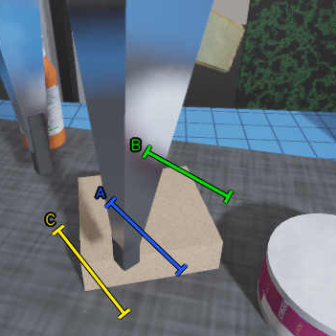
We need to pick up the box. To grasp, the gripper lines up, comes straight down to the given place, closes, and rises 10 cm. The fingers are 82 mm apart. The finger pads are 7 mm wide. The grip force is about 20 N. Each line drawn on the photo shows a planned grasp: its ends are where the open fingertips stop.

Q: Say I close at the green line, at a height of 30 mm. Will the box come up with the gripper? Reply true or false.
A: false
